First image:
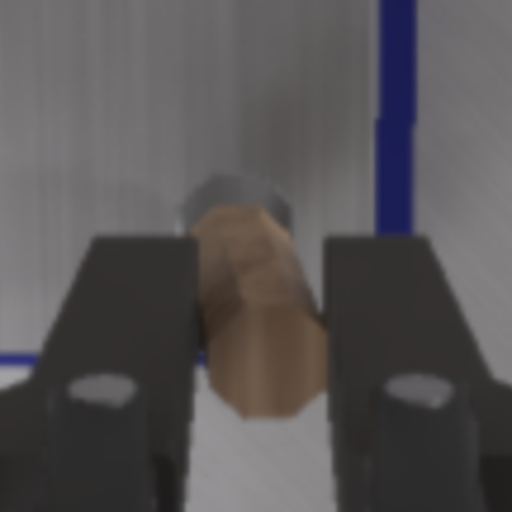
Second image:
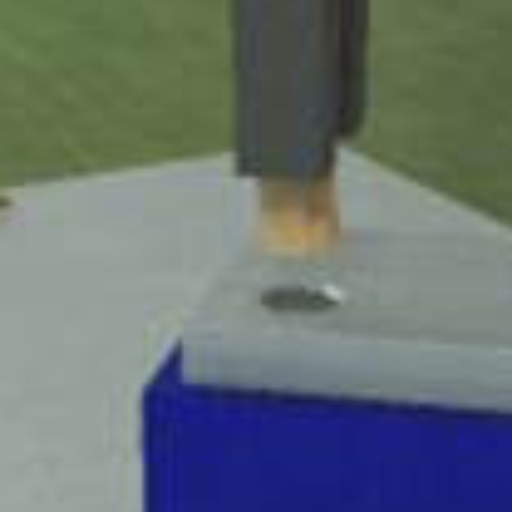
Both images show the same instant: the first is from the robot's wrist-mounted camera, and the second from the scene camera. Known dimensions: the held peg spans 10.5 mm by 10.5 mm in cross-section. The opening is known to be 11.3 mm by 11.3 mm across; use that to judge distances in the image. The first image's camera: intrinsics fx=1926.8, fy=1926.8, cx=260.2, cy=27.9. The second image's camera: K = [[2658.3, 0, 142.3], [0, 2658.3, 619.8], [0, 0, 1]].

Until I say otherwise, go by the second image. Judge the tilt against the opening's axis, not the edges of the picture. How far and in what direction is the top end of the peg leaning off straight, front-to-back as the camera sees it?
7° toward the camera
